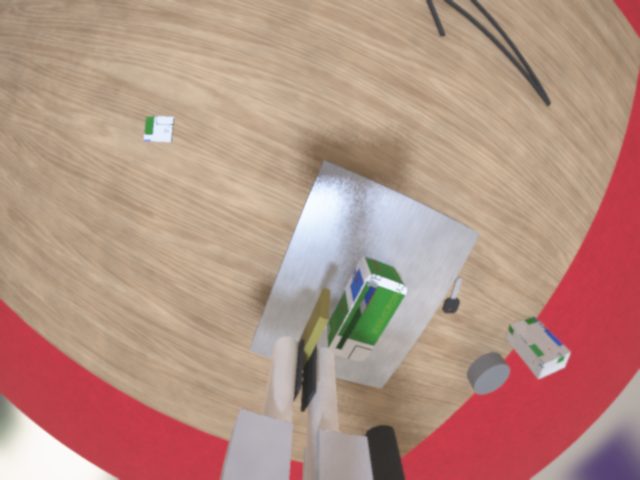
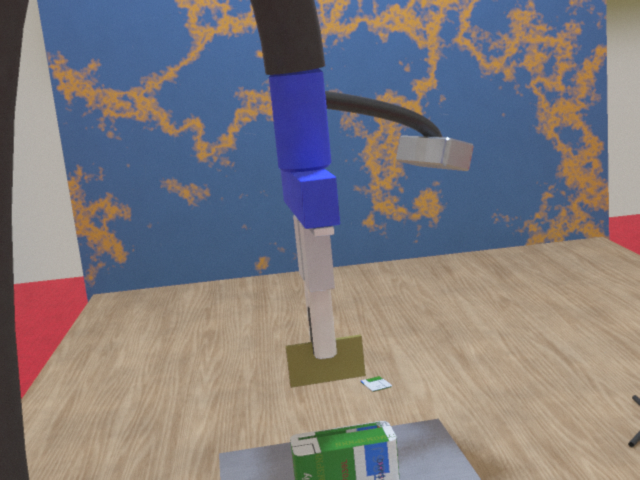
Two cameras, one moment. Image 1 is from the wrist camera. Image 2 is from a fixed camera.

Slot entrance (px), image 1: [354, 320]
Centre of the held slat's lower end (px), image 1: [309, 326]
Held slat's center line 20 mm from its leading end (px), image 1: [306, 344]
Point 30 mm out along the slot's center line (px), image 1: [359, 344]
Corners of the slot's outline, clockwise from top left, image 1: [370, 286], [376, 288], [341, 350], [335, 348]
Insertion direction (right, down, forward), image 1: [0.00, -0.32, 0.95]
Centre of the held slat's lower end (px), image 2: [328, 381]
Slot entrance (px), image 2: [338, 432]
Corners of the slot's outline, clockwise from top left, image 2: [298, 437], [376, 424], [378, 427], [298, 440]
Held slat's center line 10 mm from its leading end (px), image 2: [326, 369]
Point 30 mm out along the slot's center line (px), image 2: [335, 397]
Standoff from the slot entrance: 28 mm
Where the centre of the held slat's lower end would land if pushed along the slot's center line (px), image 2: [331, 412]
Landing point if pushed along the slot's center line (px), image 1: [310, 305]
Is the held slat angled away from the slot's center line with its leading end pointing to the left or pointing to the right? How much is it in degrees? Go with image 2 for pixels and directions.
1 deg right
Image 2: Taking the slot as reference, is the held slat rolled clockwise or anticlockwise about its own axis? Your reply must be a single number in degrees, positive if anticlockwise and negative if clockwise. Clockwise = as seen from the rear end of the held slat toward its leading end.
1
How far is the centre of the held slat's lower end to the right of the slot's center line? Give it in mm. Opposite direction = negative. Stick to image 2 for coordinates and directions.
-4
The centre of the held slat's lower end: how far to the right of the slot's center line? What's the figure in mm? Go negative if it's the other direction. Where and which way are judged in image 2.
-4
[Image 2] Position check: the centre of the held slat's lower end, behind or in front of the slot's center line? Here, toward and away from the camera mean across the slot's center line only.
Behind
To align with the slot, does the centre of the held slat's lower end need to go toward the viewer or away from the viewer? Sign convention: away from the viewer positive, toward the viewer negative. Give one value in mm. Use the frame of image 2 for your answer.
-38
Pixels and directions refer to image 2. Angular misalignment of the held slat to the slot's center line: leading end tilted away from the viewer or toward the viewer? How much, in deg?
4 deg toward
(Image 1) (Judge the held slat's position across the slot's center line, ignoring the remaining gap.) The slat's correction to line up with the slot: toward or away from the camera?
Away
